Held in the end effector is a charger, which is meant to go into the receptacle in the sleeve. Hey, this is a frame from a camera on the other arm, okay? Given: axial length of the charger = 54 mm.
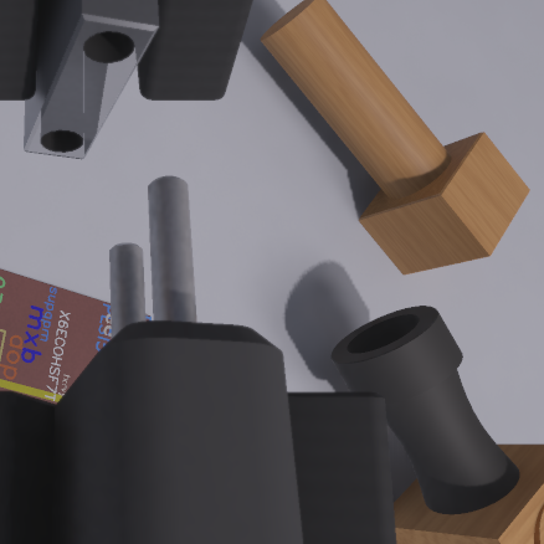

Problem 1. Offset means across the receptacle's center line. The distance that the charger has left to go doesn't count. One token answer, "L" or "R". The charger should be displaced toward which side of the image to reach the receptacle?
L

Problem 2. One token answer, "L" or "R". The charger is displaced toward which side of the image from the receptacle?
R

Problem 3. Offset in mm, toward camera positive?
-12 mm

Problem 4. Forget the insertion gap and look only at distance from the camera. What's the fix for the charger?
Move it toward the camera.

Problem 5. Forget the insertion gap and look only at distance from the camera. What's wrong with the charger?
Too far from the camera.

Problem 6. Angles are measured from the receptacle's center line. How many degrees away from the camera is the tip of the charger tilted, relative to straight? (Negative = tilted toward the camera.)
-2°

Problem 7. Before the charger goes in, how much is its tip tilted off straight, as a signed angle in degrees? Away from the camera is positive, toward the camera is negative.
-2°

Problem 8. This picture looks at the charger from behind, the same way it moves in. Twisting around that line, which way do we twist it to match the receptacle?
Clockwise.

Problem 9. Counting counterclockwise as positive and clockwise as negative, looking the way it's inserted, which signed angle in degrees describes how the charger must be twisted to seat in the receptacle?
-5°

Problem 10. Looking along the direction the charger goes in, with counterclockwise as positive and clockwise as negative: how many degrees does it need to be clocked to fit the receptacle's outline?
-5°

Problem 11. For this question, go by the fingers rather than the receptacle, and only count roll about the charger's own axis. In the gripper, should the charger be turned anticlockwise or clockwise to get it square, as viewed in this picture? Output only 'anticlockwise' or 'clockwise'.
anticlockwise

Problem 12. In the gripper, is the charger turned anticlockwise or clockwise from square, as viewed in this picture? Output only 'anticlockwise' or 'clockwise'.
clockwise
